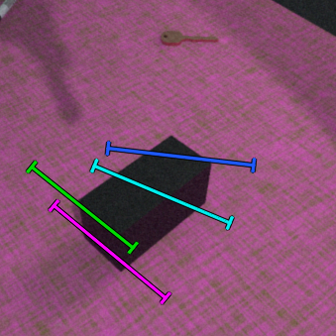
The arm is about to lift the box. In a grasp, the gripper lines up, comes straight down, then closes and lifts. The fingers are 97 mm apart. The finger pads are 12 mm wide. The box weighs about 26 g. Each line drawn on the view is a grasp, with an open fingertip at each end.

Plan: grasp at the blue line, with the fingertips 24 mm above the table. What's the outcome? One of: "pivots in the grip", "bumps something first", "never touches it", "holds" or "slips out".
slips out
